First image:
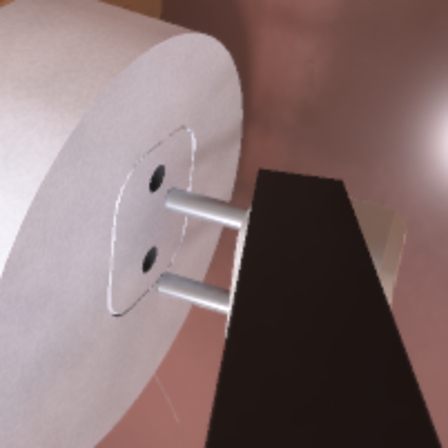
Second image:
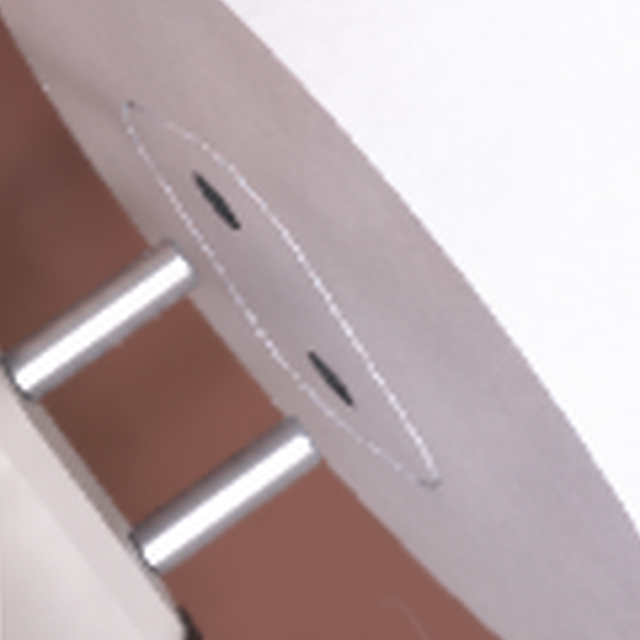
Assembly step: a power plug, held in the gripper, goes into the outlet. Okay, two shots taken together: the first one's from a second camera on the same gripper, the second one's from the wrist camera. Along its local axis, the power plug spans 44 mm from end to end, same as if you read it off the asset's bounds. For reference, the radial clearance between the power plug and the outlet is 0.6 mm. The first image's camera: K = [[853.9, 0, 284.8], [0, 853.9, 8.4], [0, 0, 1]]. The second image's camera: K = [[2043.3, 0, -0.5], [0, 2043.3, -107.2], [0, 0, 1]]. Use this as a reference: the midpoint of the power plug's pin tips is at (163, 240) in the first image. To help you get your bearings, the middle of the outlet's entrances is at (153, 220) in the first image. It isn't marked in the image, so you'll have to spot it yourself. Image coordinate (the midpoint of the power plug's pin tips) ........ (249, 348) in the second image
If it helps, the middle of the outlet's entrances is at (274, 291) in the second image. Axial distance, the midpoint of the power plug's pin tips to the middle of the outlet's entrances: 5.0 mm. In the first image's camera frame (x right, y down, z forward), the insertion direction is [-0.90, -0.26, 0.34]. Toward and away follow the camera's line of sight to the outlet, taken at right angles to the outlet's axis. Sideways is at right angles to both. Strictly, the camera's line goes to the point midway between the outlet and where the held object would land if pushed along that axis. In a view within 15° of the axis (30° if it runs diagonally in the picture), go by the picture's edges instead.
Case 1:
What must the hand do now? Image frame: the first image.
Swing the power plug's back end 6° toward the bottom of the picture and 6° nearer to the camera, pivoting on its tip. Move the power plug 2.8 mm toward the top of the picture and 3.2 mm further from the camera. Then guide it straight in.
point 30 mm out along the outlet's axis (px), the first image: (292, 276)
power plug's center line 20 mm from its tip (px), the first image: (264, 269)
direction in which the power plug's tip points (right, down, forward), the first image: [-0.96, -0.21, 0.21]
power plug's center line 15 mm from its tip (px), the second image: (90, 461)
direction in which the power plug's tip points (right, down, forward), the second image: [0.82, -0.57, 0.05]
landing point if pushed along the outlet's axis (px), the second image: (298, 307)
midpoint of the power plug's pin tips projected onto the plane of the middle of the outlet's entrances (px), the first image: (141, 231)
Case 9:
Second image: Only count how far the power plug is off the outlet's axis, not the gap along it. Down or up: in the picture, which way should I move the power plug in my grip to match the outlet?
up
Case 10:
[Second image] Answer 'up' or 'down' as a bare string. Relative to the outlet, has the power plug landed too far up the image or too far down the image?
down
